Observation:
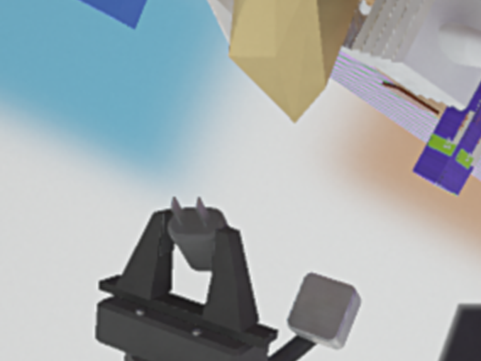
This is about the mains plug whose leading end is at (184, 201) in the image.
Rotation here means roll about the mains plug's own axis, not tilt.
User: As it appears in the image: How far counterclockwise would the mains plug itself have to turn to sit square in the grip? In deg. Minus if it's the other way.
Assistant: -16.3
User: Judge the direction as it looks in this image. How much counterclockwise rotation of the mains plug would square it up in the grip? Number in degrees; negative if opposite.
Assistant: -16.3
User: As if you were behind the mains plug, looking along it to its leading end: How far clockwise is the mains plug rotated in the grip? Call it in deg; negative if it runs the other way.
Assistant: +16.3
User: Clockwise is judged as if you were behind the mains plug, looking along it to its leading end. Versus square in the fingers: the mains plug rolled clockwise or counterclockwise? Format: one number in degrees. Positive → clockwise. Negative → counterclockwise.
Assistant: +16.3
